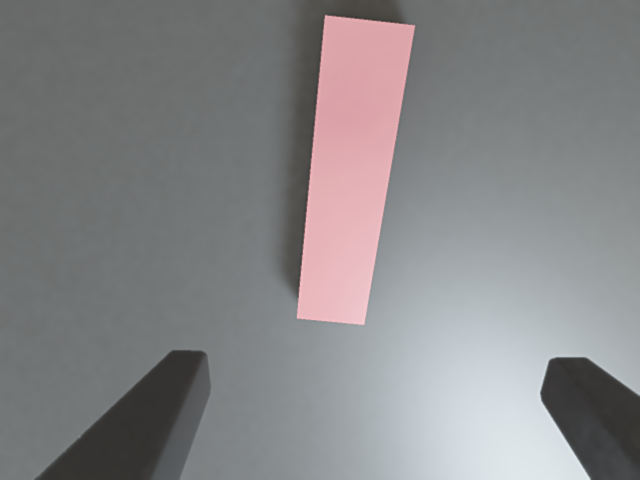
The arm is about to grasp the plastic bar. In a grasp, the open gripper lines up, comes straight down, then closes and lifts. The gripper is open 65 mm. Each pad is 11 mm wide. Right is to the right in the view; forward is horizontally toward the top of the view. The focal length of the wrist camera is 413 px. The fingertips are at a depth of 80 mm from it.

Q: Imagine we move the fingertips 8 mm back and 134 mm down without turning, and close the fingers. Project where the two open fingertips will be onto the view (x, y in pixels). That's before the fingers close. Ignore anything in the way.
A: [282, 202] and [412, 203]

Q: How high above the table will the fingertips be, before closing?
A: 24 mm

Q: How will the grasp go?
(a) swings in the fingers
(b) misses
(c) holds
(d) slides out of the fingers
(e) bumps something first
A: b

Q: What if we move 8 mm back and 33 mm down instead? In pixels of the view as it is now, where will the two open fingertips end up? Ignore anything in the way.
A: [243, 312] and [480, 316]

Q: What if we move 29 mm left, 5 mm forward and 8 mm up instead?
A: [30, 376] and [404, 383]

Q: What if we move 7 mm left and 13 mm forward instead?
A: [164, 315] and [520, 321]

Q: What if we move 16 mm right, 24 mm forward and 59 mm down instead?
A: [303, 175] and [519, 177]

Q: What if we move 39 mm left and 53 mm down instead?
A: [130, 254] and [336, 257]
